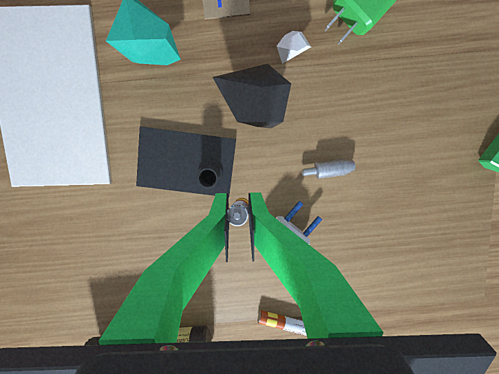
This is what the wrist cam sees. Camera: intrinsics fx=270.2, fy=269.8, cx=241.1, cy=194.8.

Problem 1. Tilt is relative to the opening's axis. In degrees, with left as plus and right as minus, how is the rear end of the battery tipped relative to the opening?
+4.0°

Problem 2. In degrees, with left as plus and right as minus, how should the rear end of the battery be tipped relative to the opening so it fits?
-4.0°

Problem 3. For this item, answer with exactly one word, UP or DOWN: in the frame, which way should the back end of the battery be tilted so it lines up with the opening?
DOWN

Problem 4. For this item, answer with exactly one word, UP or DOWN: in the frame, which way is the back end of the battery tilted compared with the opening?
UP

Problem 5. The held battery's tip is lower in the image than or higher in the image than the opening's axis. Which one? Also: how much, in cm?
Lower, 1.63 cm

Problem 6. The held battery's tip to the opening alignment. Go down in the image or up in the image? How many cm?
Up, 1.63 cm

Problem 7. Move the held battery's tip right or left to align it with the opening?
Left

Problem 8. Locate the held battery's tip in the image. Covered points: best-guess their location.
(242, 205)

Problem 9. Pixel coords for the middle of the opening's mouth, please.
(207, 178)

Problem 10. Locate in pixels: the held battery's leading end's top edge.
(242, 198)

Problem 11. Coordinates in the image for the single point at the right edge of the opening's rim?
(216, 178)

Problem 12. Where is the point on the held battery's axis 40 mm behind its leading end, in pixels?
(237, 214)

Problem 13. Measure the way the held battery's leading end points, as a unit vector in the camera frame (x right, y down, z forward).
[0.05, -0.07, 1.00]

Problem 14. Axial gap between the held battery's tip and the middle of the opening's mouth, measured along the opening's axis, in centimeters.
Hard to tell when looking along the axis: probably 0.80 to 2.70 cm. A side view would settle it.

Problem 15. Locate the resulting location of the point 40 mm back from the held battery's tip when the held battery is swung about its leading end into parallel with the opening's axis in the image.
(243, 223)

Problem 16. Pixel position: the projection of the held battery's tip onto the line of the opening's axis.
(205, 180)

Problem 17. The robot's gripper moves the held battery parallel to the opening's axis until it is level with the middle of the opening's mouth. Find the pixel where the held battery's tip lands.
(241, 201)
